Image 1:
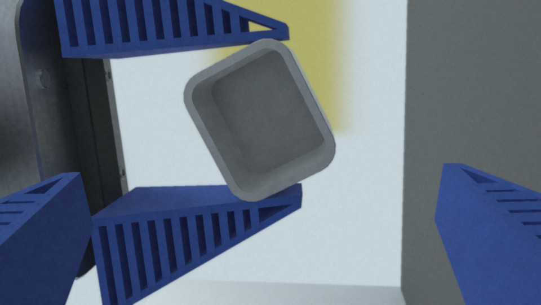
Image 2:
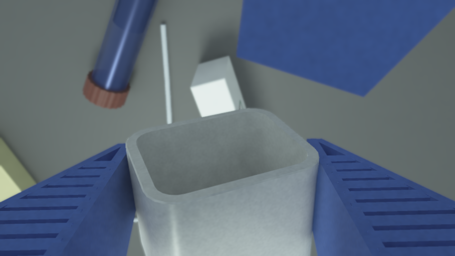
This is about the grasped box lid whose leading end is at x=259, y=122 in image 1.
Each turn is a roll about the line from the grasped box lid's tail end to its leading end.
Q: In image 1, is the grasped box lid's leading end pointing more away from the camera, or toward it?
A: toward
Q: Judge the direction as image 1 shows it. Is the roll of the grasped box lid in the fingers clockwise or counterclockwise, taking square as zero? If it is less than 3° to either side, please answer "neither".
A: counterclockwise
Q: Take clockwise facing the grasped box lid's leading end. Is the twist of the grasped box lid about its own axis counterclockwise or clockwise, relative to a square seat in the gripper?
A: counterclockwise
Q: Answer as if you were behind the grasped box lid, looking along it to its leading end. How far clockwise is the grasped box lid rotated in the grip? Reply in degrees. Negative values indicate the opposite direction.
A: 22
